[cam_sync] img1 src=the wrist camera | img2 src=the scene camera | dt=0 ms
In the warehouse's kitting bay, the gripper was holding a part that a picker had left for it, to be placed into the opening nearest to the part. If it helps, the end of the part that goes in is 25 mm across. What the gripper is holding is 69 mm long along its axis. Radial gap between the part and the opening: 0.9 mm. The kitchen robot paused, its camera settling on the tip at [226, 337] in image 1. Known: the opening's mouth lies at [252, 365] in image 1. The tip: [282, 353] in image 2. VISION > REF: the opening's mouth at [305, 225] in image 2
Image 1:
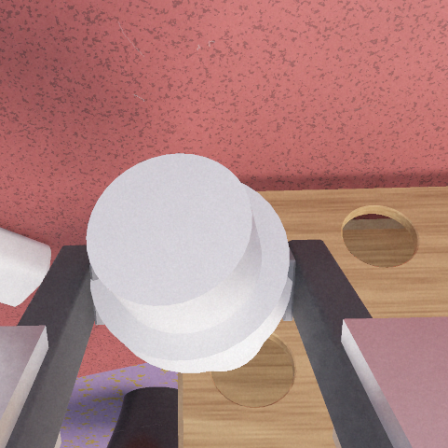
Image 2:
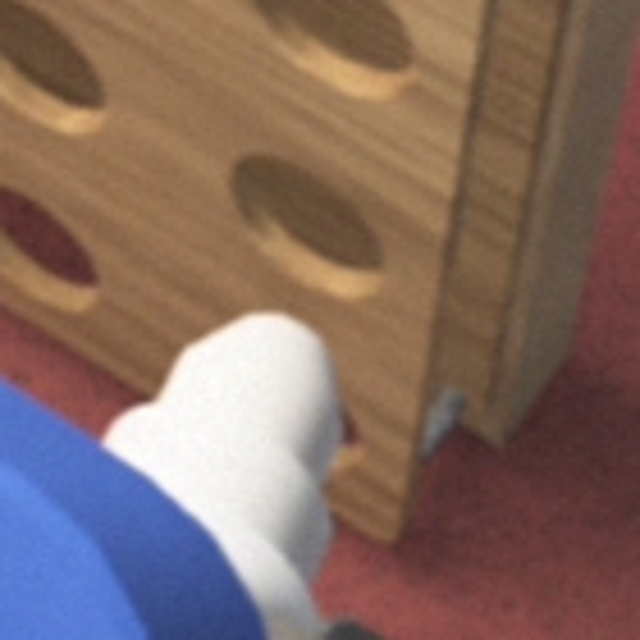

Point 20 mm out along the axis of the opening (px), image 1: [257, 338]
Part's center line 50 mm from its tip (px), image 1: [188, 266]
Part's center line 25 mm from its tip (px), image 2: [219, 485]
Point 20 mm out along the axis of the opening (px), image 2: [229, 321]
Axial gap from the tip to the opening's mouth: 19.7 mm
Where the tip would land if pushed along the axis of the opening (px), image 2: [356, 257]
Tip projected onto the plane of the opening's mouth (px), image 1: [224, 364]

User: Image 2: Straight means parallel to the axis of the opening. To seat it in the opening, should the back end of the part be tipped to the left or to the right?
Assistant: left

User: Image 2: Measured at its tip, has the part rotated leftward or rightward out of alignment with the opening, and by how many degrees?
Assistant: Leftward, 9°

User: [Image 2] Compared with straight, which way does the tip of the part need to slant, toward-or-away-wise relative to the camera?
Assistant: Toward the camera

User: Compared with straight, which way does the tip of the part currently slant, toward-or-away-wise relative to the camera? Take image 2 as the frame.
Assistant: Away from the camera
